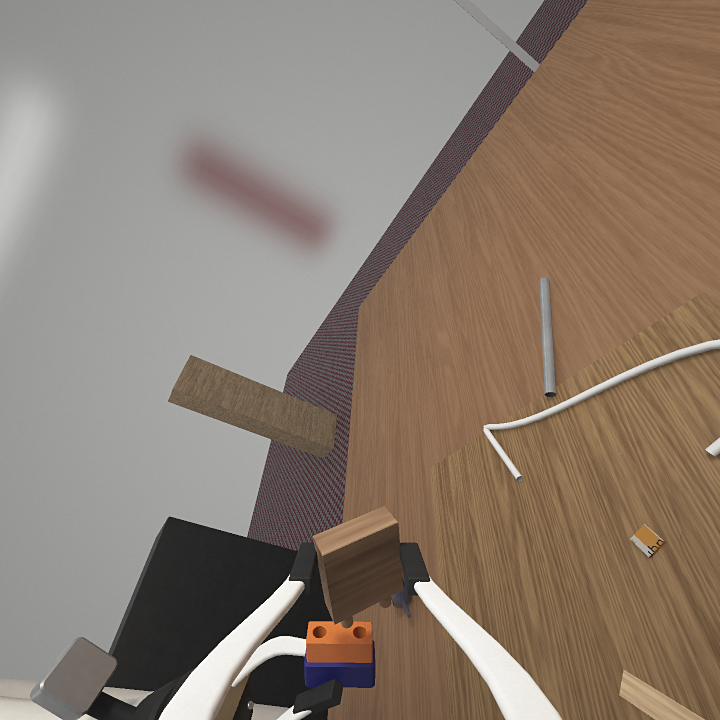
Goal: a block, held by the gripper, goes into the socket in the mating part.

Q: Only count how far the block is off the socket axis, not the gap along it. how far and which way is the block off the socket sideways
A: 14.0 mm right
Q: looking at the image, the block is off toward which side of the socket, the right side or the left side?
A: the right side
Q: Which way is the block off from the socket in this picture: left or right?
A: right
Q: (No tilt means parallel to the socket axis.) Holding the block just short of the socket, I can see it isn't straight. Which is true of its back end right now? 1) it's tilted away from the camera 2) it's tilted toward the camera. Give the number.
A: 2
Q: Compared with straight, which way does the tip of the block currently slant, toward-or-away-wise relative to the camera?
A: Away from the camera
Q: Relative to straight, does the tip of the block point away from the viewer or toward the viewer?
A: away
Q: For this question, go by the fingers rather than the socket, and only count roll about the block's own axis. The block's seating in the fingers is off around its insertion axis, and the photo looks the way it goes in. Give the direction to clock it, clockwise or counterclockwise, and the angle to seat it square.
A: clockwise, 25.3°
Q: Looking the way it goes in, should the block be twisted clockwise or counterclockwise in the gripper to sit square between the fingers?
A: It should be twisted clockwise in the gripper.
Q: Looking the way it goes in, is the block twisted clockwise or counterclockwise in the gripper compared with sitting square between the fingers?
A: It's twisted counterclockwise in the gripper.
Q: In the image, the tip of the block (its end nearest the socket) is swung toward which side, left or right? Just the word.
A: right
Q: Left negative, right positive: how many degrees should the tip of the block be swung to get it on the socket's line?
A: -5.5°
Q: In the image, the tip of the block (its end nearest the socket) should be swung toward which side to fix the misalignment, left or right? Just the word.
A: left
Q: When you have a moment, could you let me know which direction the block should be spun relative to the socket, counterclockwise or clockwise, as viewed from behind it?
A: Clockwise
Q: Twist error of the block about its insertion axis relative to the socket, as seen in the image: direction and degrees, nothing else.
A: counterclockwise 24.9°
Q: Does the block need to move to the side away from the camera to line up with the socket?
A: Yes
